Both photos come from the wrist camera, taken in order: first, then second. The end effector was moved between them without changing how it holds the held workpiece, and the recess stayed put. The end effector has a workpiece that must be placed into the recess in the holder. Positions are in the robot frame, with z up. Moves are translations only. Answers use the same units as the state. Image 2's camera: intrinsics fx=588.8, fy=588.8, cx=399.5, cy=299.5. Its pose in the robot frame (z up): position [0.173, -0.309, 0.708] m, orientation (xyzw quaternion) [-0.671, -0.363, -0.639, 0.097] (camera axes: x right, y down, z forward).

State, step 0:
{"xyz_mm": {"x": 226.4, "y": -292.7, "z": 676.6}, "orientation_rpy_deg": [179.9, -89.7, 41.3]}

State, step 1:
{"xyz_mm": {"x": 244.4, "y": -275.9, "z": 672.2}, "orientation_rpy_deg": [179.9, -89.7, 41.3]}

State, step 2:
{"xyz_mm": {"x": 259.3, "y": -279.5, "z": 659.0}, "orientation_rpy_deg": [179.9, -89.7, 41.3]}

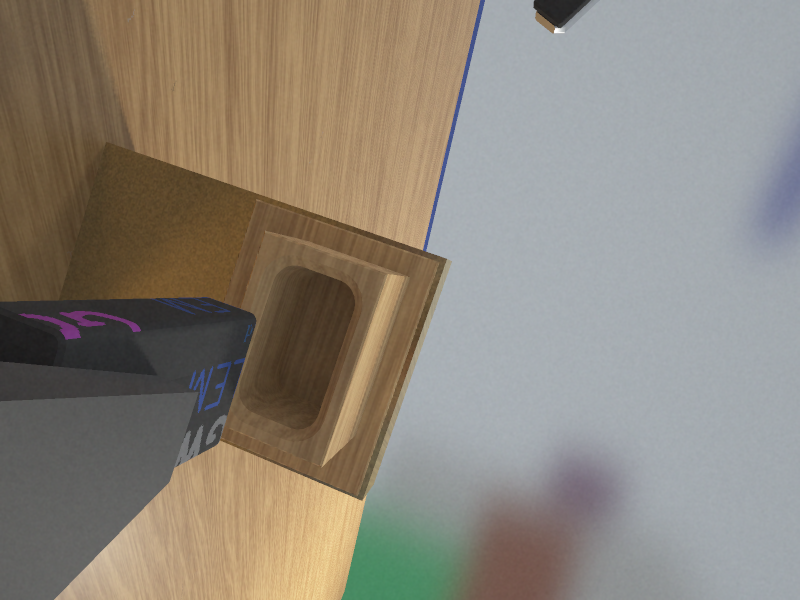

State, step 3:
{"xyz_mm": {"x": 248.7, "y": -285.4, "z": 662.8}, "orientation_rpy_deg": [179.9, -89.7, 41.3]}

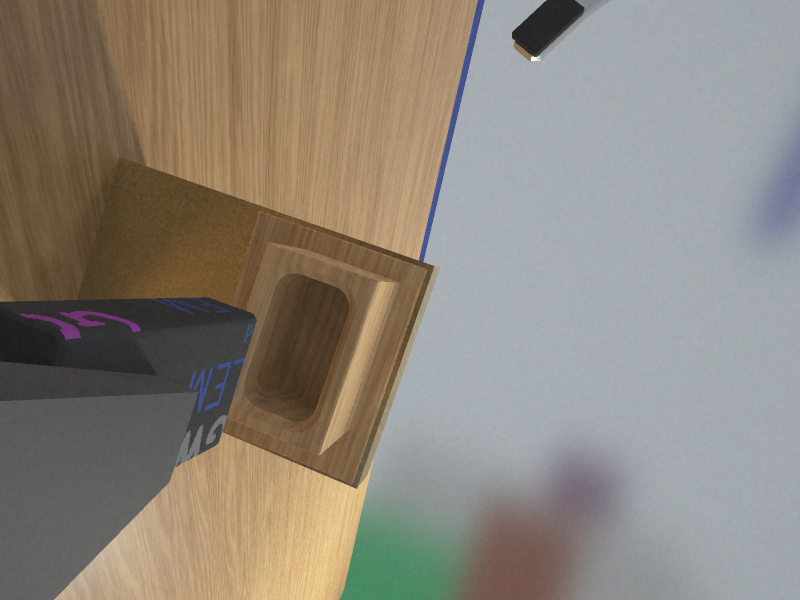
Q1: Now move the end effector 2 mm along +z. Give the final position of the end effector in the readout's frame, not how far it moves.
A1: {"x": 248.7, "y": -285.4, "z": 664.8}
